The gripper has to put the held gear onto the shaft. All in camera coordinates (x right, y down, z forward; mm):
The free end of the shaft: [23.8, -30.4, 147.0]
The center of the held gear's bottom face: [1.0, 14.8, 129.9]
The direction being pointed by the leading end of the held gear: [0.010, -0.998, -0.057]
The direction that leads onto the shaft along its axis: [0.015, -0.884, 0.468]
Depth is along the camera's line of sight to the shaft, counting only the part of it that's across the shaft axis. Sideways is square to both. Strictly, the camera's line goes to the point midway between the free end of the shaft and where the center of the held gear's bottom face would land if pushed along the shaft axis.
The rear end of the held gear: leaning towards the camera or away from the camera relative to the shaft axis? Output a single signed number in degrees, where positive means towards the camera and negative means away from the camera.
-31
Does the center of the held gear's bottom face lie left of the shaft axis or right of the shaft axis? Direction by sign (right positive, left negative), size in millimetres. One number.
-22.5
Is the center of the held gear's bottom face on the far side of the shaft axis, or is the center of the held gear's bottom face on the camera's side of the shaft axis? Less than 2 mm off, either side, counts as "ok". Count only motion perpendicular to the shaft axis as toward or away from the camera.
far side
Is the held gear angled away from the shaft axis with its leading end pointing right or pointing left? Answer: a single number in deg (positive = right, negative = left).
3
